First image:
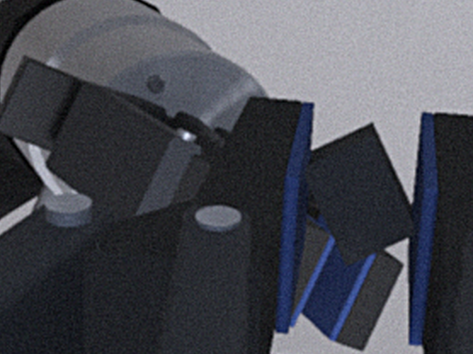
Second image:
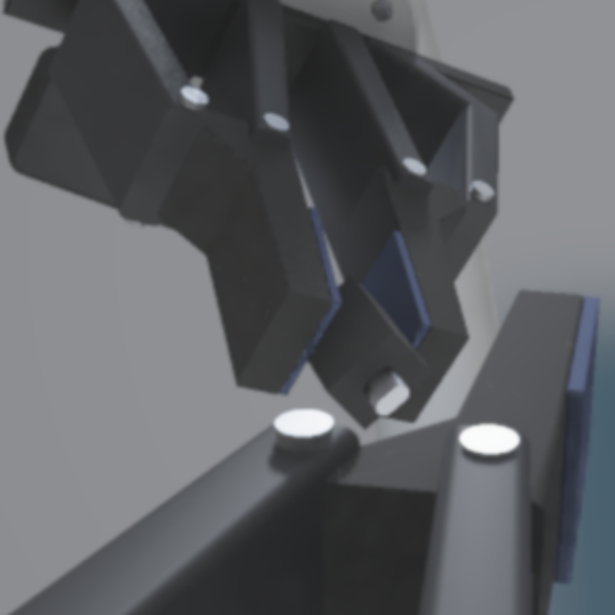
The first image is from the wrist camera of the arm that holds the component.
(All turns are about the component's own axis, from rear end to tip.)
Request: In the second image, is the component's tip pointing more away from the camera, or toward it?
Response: Toward

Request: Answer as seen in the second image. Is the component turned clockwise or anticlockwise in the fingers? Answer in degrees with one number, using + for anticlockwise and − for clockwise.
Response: -29.8

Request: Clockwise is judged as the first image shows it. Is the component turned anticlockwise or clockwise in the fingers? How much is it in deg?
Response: Anticlockwise, 29.8°

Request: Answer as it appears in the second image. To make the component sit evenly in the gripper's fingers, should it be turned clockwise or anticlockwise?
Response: Anticlockwise

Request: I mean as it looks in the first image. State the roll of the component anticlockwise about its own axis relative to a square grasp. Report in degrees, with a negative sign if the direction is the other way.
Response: +29.8
